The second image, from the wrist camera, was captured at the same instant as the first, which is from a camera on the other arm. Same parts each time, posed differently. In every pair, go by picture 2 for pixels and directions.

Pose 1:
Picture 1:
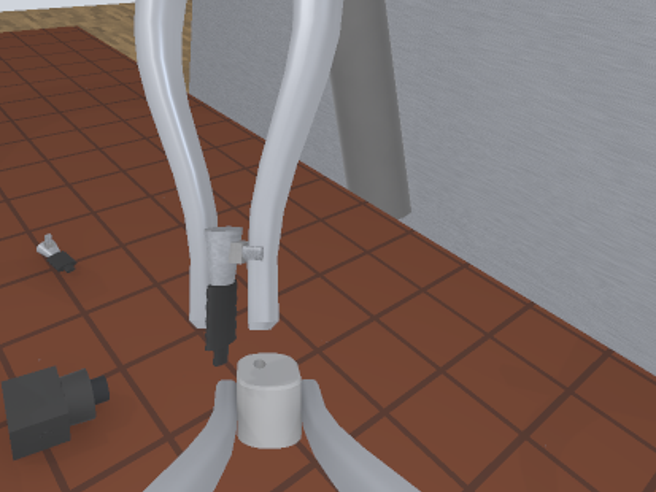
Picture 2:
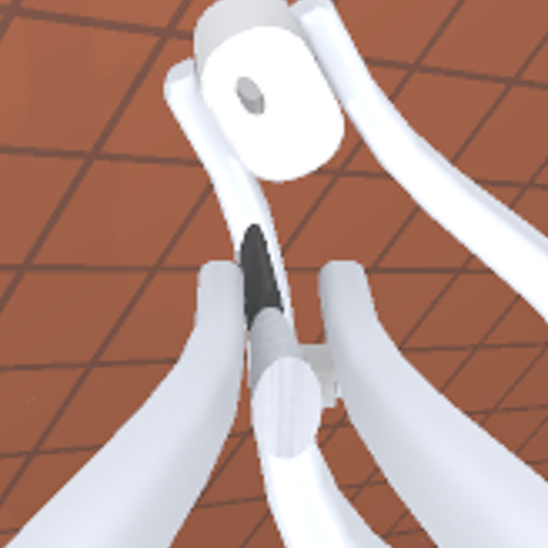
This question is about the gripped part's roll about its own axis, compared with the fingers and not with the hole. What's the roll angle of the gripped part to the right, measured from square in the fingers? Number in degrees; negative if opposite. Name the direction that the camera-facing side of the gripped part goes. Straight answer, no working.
0
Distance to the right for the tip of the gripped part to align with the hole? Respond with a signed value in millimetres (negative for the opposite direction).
6
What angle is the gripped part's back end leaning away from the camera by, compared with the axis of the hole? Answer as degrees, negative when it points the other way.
-2
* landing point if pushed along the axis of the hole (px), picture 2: (243, 222)
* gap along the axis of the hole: 7 mm

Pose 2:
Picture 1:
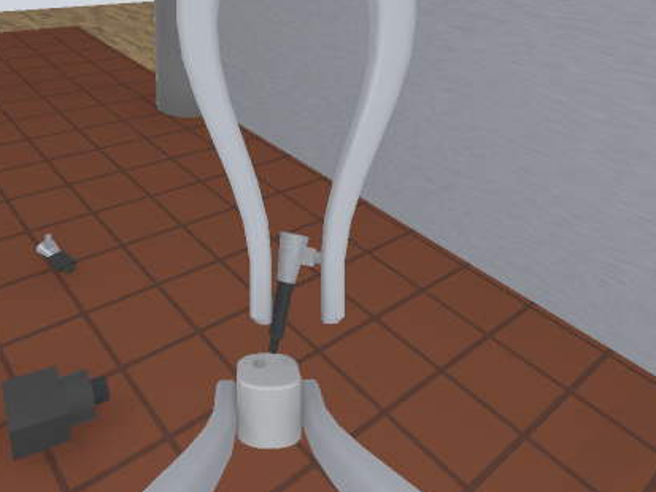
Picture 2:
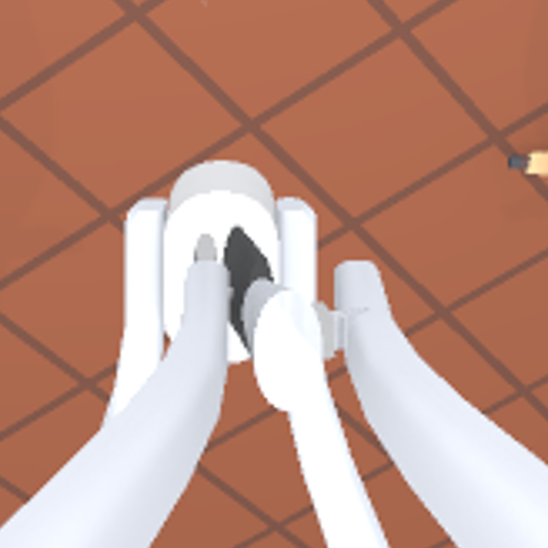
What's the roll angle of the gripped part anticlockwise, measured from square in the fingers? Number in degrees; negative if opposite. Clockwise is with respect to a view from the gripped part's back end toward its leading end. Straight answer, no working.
1
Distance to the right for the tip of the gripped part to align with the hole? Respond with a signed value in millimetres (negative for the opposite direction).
-4
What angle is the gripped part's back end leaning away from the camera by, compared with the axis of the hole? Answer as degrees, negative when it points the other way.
-6
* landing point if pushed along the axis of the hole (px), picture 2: (230, 257)
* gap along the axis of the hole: 4 mm
